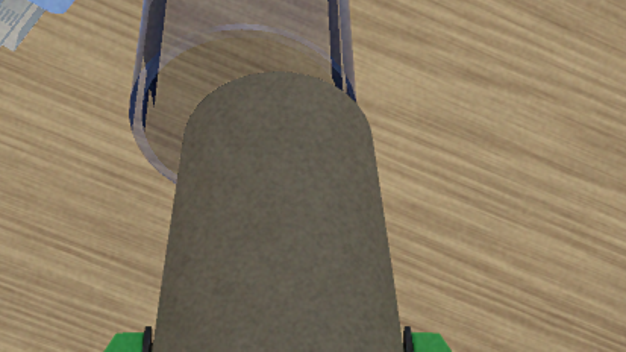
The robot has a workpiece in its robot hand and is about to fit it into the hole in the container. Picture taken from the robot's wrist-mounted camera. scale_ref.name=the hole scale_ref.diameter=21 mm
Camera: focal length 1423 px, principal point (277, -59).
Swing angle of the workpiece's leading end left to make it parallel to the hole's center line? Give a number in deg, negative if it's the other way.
0.0

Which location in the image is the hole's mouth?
(243, 119)

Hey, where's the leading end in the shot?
(277, 147)

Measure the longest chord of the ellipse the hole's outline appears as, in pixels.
202

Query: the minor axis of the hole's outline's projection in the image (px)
157

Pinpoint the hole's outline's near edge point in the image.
(243, 37)

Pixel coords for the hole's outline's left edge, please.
(141, 117)

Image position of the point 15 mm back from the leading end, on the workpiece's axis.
(277, 254)

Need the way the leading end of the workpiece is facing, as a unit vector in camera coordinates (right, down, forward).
[0.00, -0.54, 0.84]

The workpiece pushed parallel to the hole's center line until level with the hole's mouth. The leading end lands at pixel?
(277, 118)

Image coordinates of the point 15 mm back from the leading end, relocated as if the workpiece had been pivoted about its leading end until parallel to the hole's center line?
(277, 254)
